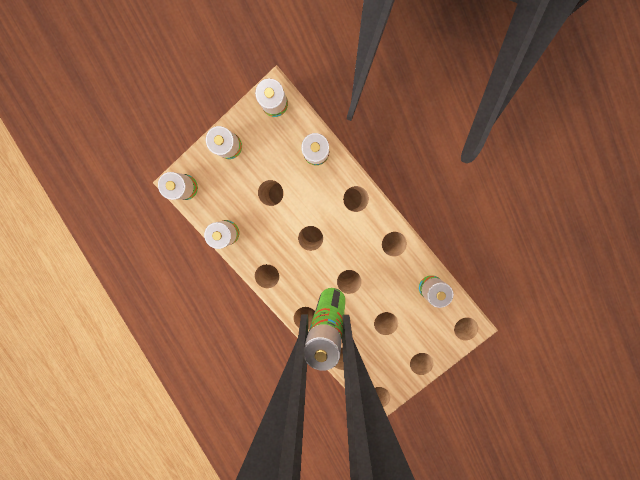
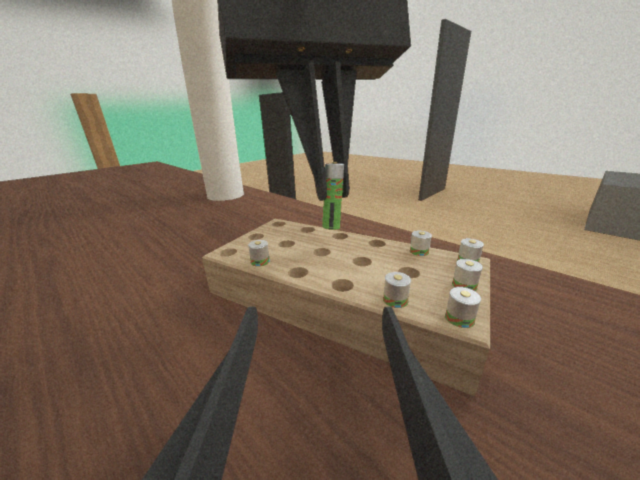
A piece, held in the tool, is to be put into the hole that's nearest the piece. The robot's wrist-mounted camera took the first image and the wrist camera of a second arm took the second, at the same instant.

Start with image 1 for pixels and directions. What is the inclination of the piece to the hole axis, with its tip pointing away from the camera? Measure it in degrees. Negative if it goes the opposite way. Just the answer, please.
-4.4
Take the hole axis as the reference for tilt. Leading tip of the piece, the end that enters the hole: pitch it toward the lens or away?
Away
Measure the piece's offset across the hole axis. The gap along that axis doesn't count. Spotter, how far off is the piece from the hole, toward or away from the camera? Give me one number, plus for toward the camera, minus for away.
-3.2 mm
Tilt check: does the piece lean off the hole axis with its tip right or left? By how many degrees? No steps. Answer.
7.1 deg right
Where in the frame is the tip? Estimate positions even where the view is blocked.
[332, 299]
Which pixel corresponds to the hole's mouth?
[349, 281]
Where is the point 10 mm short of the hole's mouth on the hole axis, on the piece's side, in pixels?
[350, 286]
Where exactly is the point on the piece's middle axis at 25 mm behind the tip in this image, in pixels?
[327, 322]
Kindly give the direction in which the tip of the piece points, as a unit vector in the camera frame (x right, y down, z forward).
[0.11, -0.23, 0.97]
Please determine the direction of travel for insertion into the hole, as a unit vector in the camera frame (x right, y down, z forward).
[0.00, -0.14, 0.99]
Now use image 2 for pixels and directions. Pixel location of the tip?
[331, 227]
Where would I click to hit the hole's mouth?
[321, 252]
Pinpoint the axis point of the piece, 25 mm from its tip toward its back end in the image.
[332, 196]
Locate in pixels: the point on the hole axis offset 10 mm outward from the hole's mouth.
[321, 240]
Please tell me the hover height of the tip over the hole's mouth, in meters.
0.0175
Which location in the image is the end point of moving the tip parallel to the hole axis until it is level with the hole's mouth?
[331, 247]
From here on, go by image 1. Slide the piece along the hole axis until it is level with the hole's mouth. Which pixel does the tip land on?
[331, 290]
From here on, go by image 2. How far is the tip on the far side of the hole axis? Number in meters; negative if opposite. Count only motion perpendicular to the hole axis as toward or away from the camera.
0.0084
